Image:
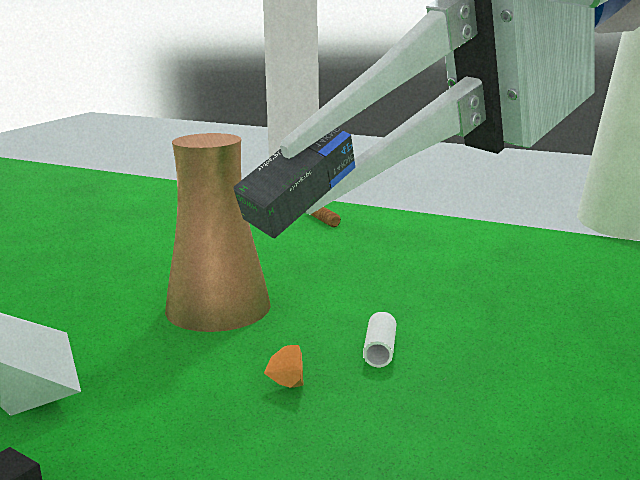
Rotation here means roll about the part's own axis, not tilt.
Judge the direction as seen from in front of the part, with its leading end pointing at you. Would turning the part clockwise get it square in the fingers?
no
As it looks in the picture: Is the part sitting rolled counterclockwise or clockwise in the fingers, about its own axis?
clockwise
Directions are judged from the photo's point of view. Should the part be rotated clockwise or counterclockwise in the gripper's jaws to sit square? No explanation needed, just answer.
counterclockwise
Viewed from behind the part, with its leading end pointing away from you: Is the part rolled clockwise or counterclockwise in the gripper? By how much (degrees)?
13° counterclockwise
